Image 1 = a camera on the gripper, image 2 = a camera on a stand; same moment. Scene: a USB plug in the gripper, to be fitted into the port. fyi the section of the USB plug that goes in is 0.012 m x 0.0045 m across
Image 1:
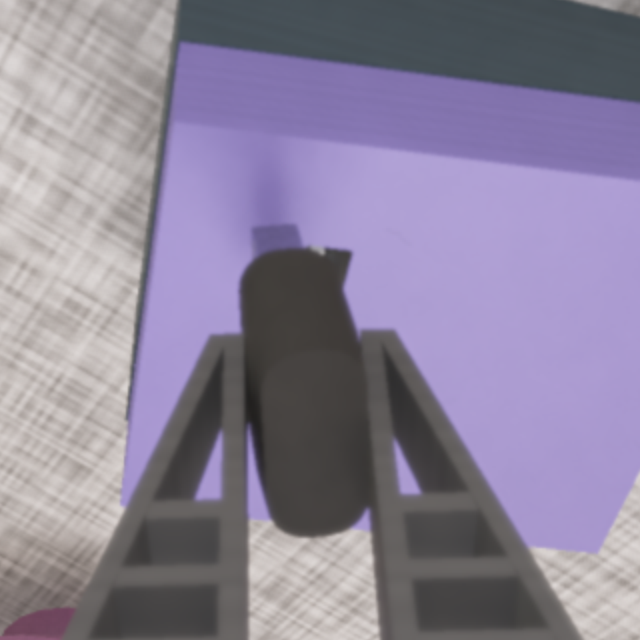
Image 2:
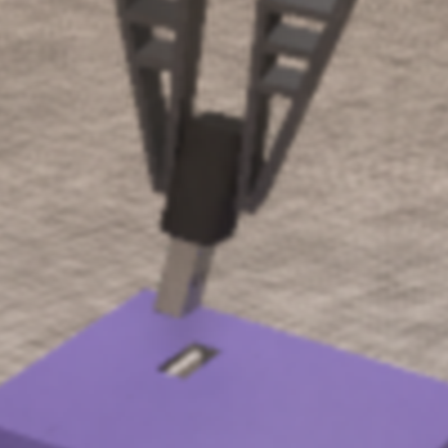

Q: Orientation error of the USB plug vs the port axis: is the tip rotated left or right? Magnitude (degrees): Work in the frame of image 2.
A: 9° left
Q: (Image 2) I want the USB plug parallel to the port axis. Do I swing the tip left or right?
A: Right
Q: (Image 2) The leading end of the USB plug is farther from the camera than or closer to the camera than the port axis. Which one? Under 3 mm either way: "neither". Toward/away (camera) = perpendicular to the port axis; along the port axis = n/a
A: Farther
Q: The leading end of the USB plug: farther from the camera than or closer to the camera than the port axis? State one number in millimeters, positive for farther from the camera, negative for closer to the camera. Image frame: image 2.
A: 6.9
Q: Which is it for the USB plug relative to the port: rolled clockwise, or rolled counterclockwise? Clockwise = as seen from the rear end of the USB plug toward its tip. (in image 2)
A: Counterclockwise
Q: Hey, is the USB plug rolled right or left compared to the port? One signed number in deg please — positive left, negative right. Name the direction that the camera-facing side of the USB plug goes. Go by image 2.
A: -11
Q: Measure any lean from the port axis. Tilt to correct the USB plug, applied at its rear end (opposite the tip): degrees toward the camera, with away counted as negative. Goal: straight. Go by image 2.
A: 12°
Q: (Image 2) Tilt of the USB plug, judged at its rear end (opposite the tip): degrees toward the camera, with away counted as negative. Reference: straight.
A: -12°
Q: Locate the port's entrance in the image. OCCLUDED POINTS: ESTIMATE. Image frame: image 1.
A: (318, 293)
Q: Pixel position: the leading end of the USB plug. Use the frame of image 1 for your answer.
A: (276, 280)
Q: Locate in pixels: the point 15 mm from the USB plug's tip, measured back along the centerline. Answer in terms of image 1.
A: (294, 356)
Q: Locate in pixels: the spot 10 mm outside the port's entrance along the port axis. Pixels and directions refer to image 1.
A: (322, 361)
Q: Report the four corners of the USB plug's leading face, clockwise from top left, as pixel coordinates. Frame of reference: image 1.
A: (250, 225), (297, 222), (301, 332), (256, 336)
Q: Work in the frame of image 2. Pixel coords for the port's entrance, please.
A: (189, 360)
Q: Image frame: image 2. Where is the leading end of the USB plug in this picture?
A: (176, 310)
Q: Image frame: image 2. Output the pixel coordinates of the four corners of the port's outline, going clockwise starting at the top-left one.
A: (154, 369), (193, 341), (222, 351), (184, 379)
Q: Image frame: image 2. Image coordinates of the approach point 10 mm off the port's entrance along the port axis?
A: (195, 298)
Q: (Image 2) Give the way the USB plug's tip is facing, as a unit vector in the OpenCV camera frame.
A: [-0.30, 0.92, 0.26]
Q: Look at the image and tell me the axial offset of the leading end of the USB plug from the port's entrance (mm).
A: 4.7
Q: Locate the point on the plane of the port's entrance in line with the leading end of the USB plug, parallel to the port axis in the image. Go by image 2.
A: (173, 338)
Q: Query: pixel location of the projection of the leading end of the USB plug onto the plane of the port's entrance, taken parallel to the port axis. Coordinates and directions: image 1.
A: (275, 249)
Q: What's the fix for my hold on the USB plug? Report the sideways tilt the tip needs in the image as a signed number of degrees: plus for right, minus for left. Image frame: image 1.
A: 6°
